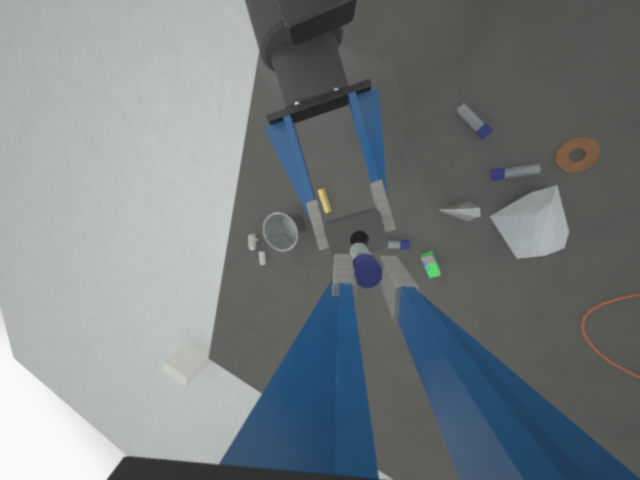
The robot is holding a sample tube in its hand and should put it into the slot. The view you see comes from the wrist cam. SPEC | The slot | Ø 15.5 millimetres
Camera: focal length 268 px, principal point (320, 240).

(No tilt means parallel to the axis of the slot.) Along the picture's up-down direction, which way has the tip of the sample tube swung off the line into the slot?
Downward

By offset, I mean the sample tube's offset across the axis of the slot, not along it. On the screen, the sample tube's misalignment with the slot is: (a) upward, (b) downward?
(b) downward

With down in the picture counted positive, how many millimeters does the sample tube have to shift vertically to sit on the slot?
-2 mm

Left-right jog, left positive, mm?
-3 mm
